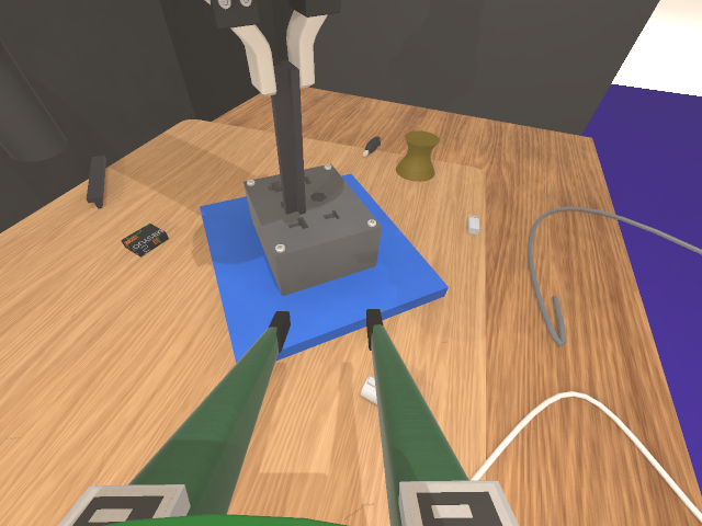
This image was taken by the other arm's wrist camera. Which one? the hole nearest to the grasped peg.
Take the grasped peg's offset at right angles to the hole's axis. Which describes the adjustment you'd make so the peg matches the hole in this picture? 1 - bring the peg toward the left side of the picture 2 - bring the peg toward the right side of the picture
2

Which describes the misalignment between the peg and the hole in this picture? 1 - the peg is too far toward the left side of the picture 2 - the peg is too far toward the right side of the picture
1

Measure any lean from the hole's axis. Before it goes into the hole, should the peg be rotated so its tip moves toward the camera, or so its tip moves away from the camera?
It should be rotated so its tip moves toward the camera.

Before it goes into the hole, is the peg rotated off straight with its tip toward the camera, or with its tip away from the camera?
It's rotated with its tip away from the camera.

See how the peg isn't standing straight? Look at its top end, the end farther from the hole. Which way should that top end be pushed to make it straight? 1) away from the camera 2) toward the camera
1
